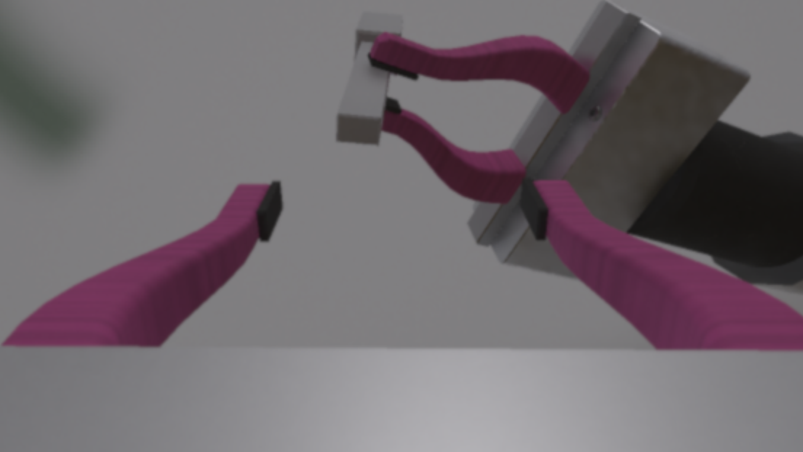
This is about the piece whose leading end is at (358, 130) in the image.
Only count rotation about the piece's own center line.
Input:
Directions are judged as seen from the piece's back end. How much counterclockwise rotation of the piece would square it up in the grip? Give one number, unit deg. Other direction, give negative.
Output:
19
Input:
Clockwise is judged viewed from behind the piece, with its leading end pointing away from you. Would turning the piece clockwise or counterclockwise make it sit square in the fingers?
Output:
counterclockwise
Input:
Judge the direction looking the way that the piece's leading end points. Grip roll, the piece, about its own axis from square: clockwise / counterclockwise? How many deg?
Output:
19 deg clockwise
